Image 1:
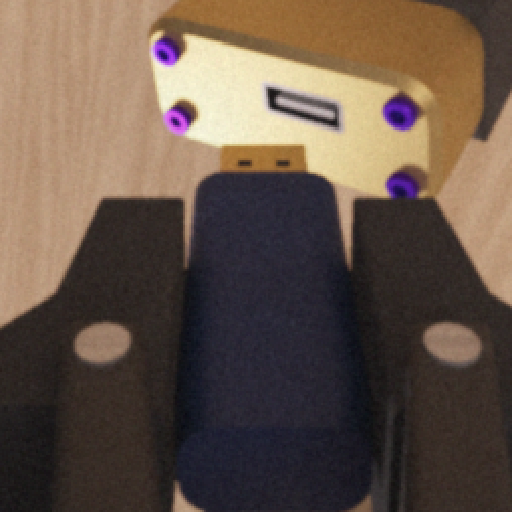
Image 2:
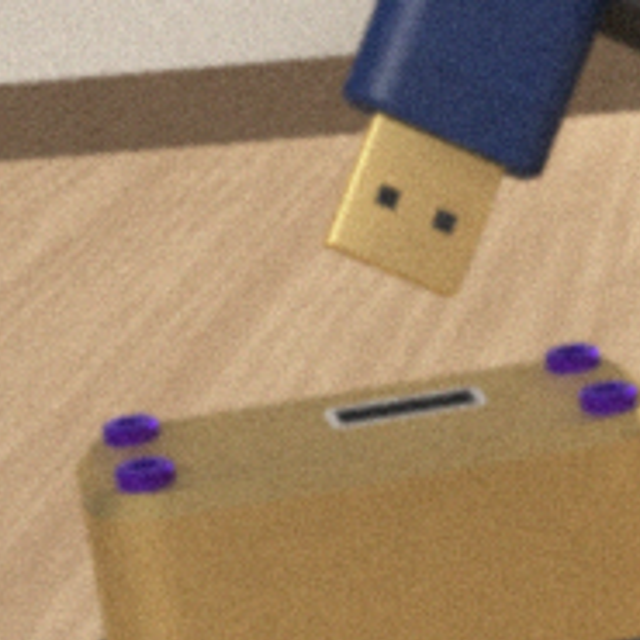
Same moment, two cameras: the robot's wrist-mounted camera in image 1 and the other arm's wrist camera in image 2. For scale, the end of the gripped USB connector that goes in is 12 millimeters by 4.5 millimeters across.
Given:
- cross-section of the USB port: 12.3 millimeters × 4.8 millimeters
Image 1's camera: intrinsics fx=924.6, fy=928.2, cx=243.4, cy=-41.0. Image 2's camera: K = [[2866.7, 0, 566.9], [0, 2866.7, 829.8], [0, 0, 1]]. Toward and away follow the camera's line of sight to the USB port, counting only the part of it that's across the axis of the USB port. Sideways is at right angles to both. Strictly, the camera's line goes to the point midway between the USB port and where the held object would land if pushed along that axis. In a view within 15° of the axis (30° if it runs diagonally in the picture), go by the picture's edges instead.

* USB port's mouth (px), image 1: [302, 106]
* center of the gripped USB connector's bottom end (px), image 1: [263, 156]
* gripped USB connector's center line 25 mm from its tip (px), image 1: [267, 266]
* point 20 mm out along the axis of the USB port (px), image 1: [234, 193]
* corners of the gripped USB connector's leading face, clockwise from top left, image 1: [220, 142], [305, 142], [305, 170], [220, 170]
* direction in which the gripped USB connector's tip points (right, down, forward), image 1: [0.00, -0.31, 0.95]
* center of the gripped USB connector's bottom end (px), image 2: [388, 272]
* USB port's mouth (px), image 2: [405, 407]
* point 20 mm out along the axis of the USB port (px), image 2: [376, 180]
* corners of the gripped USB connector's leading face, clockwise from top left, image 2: [320, 245], [326, 244], [456, 299], [447, 299]
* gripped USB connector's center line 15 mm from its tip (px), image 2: [452, 108]
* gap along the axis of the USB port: 12 mm
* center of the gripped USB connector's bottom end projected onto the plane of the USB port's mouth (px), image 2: [405, 407]
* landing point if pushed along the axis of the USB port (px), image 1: [302, 106]
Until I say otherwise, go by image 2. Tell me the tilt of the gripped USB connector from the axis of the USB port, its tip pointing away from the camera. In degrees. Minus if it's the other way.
-18
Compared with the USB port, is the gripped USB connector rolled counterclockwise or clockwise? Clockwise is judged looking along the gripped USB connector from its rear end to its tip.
clockwise
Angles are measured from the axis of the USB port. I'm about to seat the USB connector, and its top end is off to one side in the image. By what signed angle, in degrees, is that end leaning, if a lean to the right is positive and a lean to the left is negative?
29°
